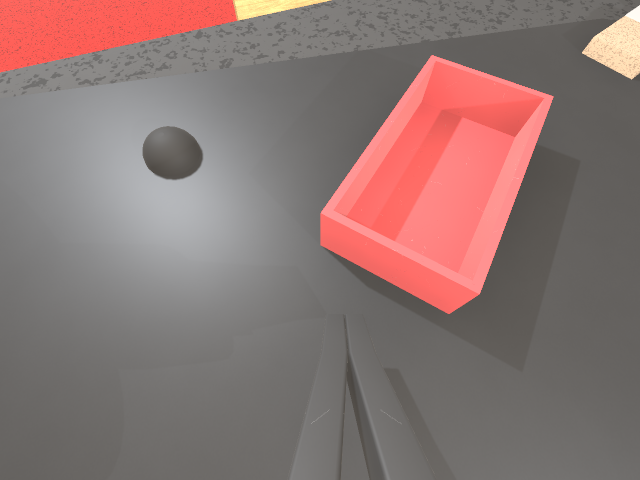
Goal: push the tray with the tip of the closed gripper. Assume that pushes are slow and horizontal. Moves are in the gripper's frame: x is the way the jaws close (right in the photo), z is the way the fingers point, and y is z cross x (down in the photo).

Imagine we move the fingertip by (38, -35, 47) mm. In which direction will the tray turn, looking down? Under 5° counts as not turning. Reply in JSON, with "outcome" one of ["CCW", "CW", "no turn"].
{"outcome": "no turn"}
